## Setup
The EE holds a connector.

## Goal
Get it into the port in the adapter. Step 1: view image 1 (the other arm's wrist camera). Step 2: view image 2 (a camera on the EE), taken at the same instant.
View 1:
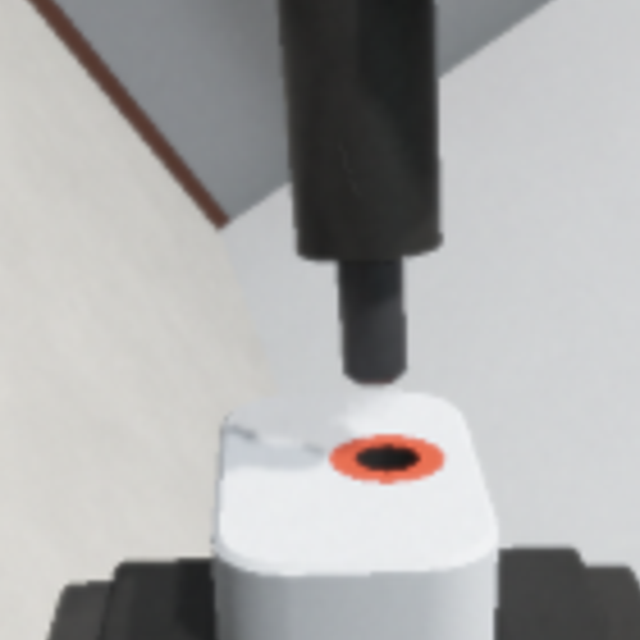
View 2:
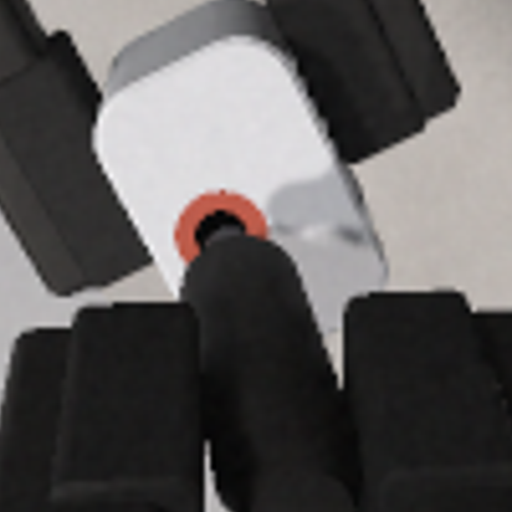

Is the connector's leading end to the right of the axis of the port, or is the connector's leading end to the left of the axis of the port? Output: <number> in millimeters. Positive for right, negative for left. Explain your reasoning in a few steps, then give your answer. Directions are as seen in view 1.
Tip at [375, 379], port at [387, 458]
Gap along the axis ≈ 7.6 mm
Pushed straight in, it lands at [375, 462]
Its miss has a component of 11.7 px left
Scale that way ≈ 11.48 px/mm
Offset = 11.7 / 11.48 = 1.0 mm
So: -1.0
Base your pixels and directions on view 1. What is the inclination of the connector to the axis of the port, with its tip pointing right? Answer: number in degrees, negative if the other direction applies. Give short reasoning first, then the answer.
Tip at [375, 379]
20 mm back along its center line: [362, 131]
If it were straight, that would be at [375, 134]
The difference has a component of 12.9 px left
At about 12.93 px/mm, that's 12.9 / 12.93 = 1.0 mm
Its tail end leans asin(1.0 / 20) = 3° that way, so its tip points right
So: 3
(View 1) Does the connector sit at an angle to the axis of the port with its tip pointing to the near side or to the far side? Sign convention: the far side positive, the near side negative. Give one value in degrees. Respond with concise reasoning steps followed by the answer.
If it were straight, the connector would be seen about 69° from end-on
It's seen about 74° from end-on
Its tail end leans 74 - 69 = 5° to the far side, so its tip points to the near side
So: -5
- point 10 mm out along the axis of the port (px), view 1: [387, 349]
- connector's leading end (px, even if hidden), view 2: [229, 248]
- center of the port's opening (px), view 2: [221, 235]
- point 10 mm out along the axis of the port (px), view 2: [223, 266]
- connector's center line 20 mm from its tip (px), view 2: [251, 331]
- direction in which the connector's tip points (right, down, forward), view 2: [-0.11, -0.44, 0.89]
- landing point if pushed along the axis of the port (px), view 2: [227, 226]
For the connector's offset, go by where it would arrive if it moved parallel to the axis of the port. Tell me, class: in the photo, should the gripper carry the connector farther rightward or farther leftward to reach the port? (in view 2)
It should carry it farther leftward.
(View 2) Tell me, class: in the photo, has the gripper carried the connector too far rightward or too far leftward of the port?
It has carried it too far rightward.
